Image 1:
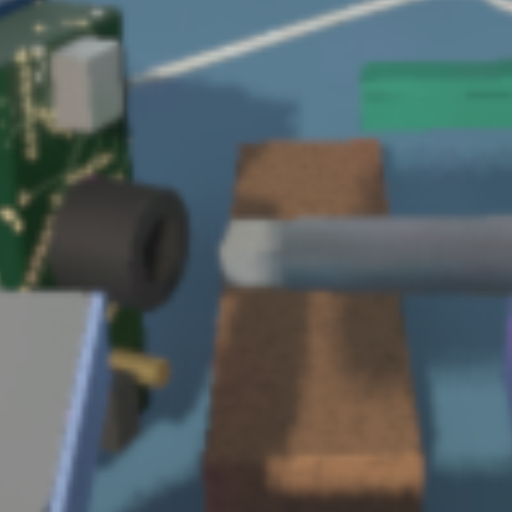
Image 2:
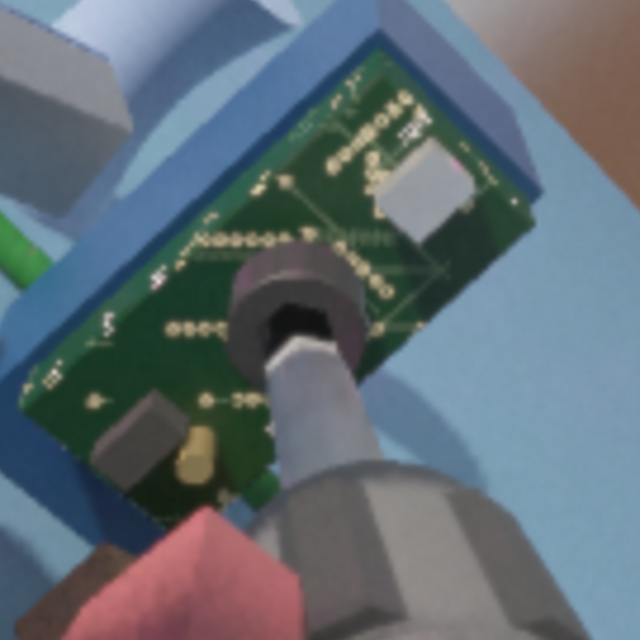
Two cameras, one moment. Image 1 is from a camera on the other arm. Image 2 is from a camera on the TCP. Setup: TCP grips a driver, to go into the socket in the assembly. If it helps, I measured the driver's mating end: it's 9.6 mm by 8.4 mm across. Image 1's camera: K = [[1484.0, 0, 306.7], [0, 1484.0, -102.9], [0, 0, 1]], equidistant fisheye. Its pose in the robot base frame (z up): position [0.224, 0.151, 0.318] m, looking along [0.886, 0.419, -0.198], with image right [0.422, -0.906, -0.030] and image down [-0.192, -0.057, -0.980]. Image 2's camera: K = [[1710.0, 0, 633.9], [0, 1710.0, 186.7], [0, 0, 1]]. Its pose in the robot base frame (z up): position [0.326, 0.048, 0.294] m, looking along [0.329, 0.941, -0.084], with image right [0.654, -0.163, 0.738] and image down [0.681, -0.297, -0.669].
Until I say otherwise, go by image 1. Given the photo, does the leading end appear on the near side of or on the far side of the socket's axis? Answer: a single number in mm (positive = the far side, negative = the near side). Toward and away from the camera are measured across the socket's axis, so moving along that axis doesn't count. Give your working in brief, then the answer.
Image 1: leading end at (237, 254), socket at (161, 250)
Image 2: leading end at (305, 373), socket at (296, 338)
Let g be the gap along the axis, d the offset away from image 1's camera, and s the offset downward in image 1
s ≈ -1.4 mm
In image 1 it looks 10.1 mm out along the axis: 0.88 g + 0.48 d = 10.1
In image 2 it looks 4.0 mm out along the axis: 0.38 g + 0.87 d + 0.31 s = 4.0
Solving: g = 11.4 mm, d = 0.1 mm
So: 0.1
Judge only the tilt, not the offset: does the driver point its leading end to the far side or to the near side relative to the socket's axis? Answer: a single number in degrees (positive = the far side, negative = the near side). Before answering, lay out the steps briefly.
If it were straight, the driver would be seen about 64° from end-on
It's seen about 54° from end-on
Its tail end leans 64 - 54 = 10° to the near side, so its leading end points to the far side
So: 10
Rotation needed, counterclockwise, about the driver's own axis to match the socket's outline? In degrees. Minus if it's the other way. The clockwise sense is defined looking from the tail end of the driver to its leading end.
0
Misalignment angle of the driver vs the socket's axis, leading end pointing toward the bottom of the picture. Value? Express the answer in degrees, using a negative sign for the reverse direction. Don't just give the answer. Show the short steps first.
Leading end at (237, 254)
30 mm back along its center line: (435, 256)
If it were straight, that would be at (450, 290)
The difference has a component of 30.6 px toward the top of the picture
At about 8.01 px/mm, that's 30.6 / 8.01 = 3.8 mm
Its tail end leans asin(3.8 / 30) = 7° that way, so its leading end points toward the bottom of the picture
So: 7
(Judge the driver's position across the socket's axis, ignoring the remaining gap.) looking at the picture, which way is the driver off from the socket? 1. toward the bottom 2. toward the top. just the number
2
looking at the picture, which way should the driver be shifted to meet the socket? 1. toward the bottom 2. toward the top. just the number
1
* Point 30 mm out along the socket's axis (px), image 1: (363, 287)
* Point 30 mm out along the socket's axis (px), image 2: (289, 444)
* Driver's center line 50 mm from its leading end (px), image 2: (335, 477)
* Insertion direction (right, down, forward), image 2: [-0.16, -0.30, 0.94]
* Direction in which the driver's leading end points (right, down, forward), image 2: [-0.24, -0.08, 0.97]
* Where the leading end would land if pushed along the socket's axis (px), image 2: (307, 336)
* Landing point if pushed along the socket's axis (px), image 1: (163, 240)
